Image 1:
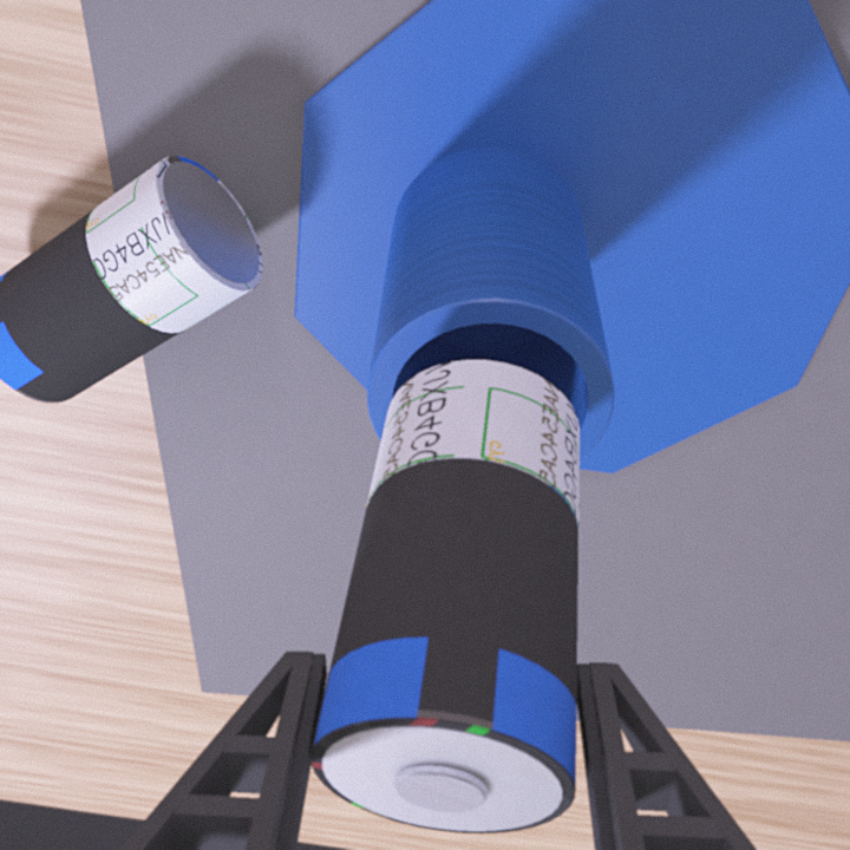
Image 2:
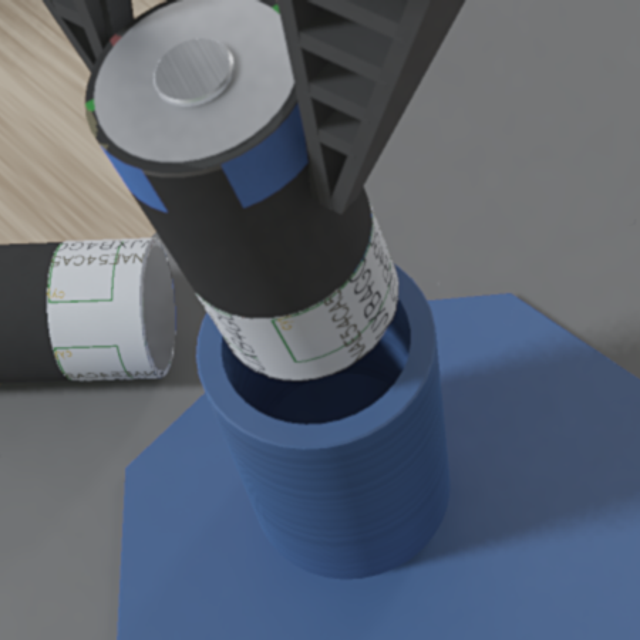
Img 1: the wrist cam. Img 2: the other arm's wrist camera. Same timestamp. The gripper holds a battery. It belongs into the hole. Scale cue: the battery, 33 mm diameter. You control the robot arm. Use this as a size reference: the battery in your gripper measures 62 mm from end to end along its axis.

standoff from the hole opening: 9.8 mm
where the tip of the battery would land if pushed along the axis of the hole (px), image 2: (316, 328)
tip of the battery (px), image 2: (309, 299)
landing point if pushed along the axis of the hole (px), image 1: (482, 395)

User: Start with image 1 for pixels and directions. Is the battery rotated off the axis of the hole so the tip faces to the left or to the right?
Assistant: right

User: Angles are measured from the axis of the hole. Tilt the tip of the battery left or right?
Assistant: Left
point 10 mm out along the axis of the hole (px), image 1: (490, 441)
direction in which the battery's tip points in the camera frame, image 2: [0.18, 0.46, 0.87]
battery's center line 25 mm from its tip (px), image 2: (269, 221)
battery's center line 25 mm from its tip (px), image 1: (468, 548)

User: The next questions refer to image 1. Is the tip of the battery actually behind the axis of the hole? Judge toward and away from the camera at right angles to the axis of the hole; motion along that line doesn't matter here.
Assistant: no
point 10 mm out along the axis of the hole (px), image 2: (308, 311)
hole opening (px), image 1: (489, 405)

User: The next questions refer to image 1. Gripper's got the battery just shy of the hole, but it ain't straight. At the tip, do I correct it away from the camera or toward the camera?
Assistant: Away

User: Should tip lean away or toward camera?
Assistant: away
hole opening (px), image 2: (315, 340)
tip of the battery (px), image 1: (482, 431)

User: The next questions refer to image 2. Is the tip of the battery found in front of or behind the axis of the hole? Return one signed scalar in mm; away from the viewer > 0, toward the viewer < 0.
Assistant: 2.6

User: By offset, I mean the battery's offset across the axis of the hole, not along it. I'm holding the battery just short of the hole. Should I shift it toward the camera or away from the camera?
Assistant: I should shift it toward the camera.
